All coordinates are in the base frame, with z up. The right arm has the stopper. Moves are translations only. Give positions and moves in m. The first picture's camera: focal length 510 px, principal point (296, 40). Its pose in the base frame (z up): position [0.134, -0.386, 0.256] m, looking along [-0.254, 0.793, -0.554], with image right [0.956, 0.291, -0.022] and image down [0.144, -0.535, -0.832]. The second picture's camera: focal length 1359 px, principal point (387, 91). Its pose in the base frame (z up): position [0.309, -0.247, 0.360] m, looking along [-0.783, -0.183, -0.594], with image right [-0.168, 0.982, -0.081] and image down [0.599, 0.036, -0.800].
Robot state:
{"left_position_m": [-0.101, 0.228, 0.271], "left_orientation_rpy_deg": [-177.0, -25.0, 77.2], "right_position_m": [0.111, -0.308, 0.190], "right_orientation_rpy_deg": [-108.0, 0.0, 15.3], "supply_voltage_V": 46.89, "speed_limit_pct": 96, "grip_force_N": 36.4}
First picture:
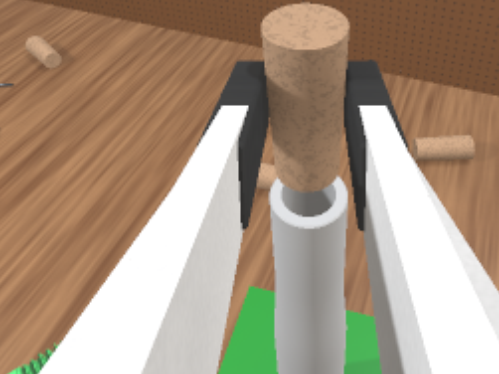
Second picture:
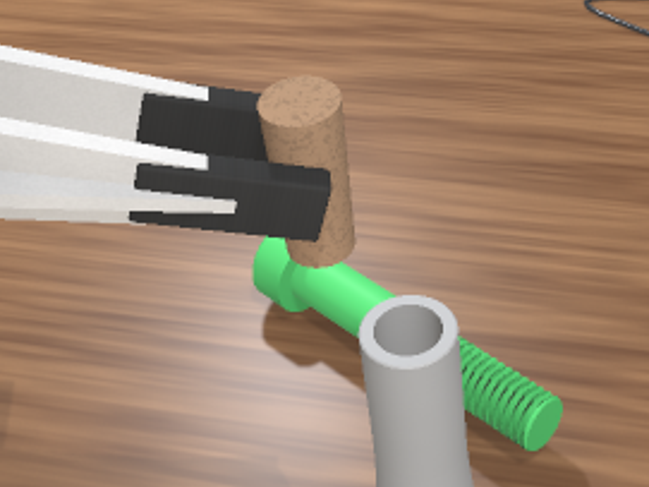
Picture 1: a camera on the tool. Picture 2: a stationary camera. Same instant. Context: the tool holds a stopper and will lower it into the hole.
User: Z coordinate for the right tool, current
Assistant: 0.190

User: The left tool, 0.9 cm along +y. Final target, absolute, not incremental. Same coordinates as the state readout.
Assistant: [-0.101, 0.237, 0.271]
